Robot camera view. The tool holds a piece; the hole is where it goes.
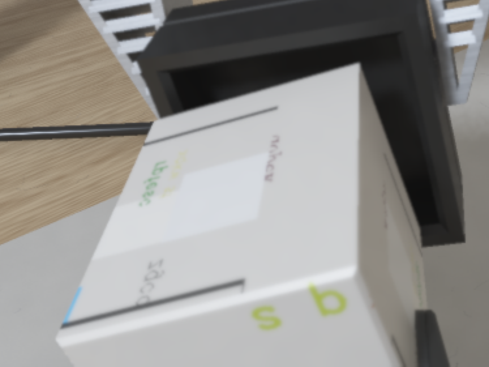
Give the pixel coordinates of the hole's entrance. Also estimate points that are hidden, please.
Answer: (309, 156)
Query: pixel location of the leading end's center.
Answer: (292, 175)
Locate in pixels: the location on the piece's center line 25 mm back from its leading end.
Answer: (283, 241)
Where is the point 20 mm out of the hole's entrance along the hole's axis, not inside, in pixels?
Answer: (296, 207)
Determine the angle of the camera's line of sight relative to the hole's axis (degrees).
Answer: 37.3°
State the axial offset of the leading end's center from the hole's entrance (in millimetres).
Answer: 3.2 mm
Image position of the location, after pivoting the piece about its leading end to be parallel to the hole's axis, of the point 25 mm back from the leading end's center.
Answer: (274, 242)
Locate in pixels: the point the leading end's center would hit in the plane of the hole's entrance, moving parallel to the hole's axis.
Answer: (294, 167)
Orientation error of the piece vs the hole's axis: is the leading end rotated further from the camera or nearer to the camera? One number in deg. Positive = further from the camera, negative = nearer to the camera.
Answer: 2.1
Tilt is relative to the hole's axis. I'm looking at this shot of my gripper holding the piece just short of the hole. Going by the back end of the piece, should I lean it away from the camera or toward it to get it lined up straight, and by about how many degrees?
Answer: Away from the camera, 2.1°
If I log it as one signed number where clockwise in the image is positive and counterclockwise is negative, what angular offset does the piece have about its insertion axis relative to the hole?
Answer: -5.0°
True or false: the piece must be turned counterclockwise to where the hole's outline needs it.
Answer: False
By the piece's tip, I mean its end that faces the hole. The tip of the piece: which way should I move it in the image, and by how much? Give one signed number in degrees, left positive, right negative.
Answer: -4.3°
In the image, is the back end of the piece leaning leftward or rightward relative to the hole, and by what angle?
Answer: Rightward, 4.3°
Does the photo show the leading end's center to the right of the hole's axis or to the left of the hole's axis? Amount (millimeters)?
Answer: Left, 2.9 mm
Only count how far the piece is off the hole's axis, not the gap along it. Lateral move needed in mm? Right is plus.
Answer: 2.9 mm
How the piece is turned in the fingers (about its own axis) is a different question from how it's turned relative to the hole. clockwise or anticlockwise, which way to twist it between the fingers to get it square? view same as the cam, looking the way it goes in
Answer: clockwise
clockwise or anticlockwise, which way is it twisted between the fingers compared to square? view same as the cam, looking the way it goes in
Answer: anticlockwise
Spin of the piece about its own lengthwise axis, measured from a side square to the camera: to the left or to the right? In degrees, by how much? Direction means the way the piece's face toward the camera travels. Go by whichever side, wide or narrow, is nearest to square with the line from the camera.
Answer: Left, 26.4°
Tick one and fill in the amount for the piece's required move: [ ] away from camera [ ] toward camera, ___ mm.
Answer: Toward camera, 4.7 mm
